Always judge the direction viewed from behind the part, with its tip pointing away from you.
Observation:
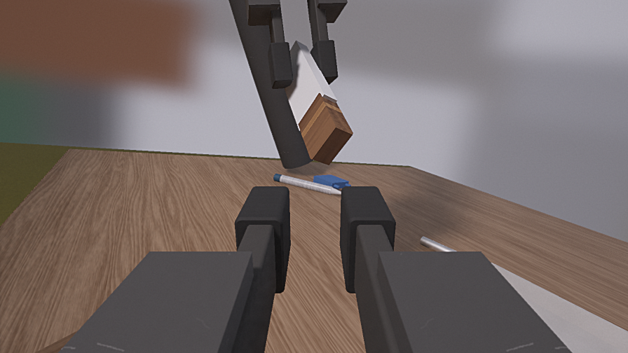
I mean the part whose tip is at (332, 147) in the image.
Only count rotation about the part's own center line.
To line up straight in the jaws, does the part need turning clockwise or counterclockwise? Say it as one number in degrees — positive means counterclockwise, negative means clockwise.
-31
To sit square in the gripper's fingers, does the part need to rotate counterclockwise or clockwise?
Clockwise
